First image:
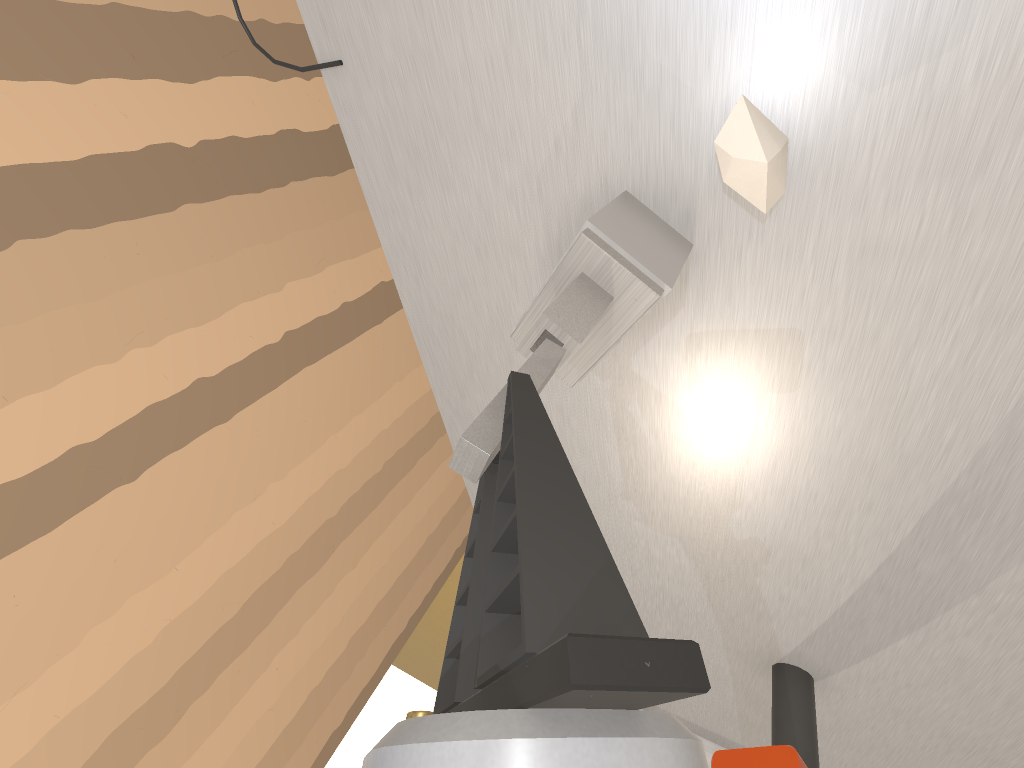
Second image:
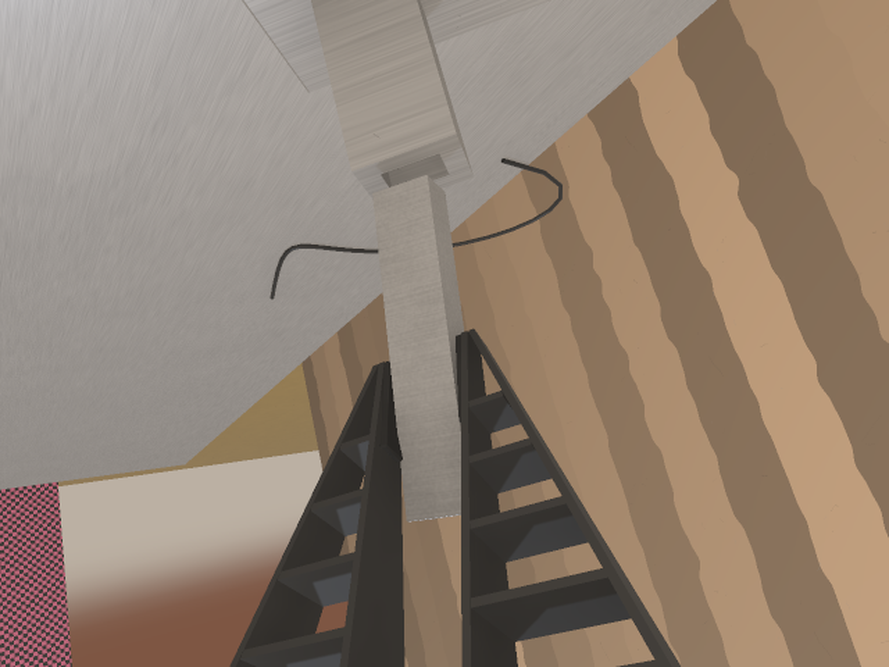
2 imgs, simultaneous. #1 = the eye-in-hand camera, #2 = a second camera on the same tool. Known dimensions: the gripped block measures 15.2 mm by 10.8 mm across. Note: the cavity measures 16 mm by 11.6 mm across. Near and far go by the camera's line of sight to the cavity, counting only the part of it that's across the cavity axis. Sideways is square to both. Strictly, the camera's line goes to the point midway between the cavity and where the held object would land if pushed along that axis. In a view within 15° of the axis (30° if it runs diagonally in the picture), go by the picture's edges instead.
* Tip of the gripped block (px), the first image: (549, 356)
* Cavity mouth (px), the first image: (546, 347)
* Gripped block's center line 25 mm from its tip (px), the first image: (530, 381)
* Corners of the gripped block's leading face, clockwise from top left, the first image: (546, 338), (566, 349), (553, 374), (534, 363)
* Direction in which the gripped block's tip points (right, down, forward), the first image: [0.38, -0.47, 0.80]
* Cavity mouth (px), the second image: (415, 174)
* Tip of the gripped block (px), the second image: (409, 192)
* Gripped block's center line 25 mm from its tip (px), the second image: (420, 285)
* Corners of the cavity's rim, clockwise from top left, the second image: (380, 174), (439, 153), (449, 174), (393, 194)
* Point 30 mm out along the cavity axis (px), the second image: (443, 278)
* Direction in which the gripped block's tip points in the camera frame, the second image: [-0.12, -0.95, 0.27]
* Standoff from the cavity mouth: 6.7 mm
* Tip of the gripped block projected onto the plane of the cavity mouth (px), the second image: (403, 169)
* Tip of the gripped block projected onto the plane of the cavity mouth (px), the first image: (555, 349)
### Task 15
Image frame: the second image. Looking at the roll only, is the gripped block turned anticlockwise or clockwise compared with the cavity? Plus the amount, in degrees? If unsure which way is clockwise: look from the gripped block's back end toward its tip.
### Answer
Anticlockwise, 11°
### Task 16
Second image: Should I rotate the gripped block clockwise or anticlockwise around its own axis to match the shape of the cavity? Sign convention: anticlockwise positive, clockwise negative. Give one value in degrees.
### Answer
-11
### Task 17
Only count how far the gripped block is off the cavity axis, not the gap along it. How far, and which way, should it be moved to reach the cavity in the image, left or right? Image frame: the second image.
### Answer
2.8 mm right
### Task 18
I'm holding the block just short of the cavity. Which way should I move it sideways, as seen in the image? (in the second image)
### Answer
Right.
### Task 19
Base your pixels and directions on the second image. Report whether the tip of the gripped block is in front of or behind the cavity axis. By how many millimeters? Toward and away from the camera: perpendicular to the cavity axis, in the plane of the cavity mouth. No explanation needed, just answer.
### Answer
In front, 3.8 mm
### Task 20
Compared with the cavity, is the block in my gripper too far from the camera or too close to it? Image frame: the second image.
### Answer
It's too close to the camera.
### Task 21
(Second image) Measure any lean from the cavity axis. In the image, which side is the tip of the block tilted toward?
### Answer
Right
